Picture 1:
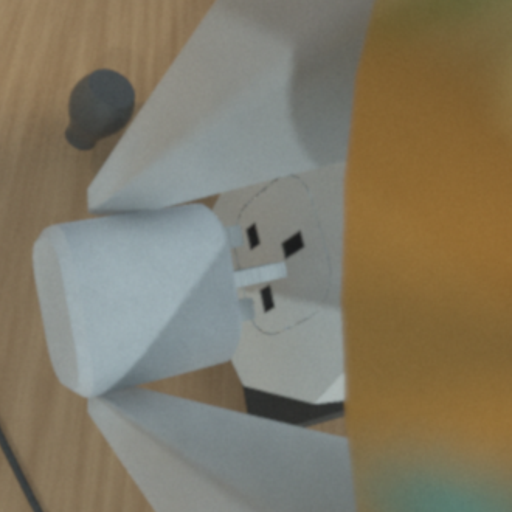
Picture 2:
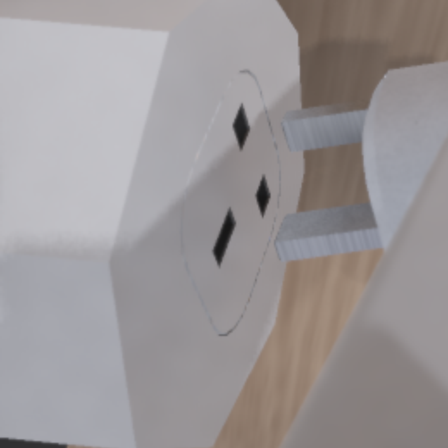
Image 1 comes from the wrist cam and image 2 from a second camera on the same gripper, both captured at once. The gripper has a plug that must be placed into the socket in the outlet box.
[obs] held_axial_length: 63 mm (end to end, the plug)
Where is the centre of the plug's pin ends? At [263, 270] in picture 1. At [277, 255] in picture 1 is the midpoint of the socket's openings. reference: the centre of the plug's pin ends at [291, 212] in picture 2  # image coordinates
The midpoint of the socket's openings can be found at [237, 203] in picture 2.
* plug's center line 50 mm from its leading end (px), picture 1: [101, 304]
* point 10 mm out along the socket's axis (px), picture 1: [253, 252]
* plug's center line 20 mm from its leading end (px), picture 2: [402, 196]
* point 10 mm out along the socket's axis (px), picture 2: [289, 207]
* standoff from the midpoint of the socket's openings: 13.6 mm
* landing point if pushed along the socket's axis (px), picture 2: [215, 205]
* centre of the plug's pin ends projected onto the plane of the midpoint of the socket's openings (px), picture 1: [297, 272]

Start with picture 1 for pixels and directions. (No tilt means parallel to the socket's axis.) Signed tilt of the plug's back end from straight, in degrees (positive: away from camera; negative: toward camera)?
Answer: +4°

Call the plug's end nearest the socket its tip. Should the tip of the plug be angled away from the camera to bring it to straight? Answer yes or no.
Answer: yes

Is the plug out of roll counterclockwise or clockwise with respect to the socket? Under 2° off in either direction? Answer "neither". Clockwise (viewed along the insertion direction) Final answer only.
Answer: clockwise

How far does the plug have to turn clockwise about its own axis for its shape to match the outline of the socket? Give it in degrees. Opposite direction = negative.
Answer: -20

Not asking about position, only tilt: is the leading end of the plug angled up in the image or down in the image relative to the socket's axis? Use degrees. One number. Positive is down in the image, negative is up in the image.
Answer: -13

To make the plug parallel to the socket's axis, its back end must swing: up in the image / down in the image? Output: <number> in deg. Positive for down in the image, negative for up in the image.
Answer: -13

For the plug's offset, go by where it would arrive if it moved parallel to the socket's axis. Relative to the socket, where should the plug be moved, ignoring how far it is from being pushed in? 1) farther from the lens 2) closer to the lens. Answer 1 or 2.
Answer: 1

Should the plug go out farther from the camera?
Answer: Yes

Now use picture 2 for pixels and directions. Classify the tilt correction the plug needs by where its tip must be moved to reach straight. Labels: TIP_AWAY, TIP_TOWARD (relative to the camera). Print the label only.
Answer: TIP_TOWARD

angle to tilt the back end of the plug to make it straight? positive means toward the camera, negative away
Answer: -3°
